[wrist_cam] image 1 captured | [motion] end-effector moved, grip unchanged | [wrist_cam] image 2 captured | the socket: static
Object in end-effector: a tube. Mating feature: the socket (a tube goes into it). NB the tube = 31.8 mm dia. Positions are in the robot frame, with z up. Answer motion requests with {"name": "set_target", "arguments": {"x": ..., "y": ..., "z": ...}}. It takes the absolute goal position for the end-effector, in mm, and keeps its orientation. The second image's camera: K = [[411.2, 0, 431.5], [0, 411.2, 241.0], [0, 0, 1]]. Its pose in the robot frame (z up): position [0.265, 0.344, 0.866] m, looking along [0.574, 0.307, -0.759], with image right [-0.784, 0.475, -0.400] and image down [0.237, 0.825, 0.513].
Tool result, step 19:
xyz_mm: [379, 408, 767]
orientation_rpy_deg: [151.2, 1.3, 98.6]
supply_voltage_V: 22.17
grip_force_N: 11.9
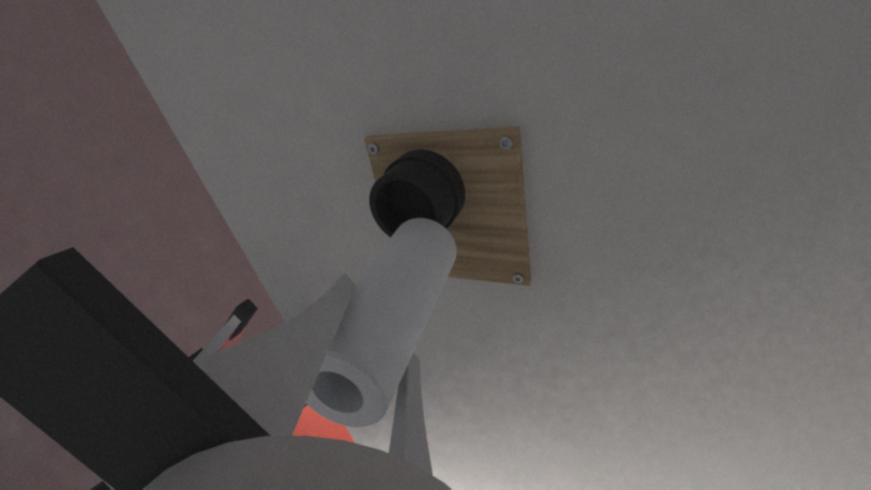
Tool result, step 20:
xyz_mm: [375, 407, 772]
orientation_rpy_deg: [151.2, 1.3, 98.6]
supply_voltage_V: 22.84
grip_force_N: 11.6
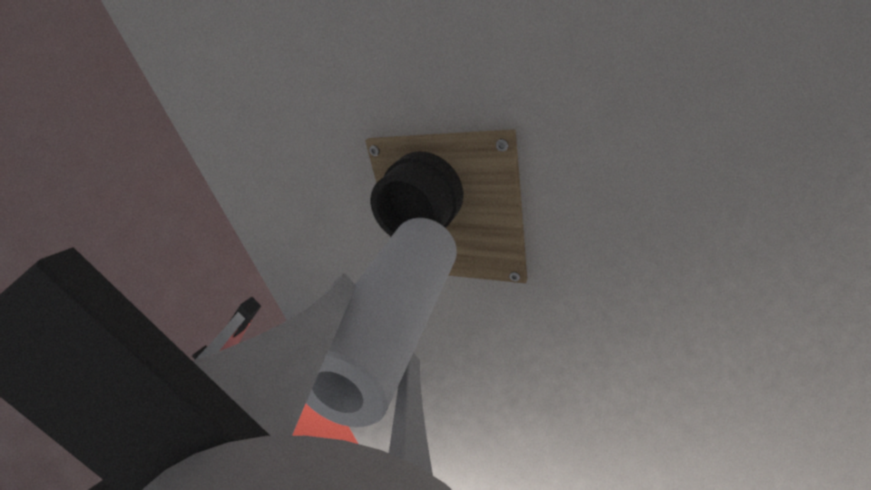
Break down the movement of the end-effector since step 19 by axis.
[-4, -1, 5]

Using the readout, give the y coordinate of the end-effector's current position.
407 mm
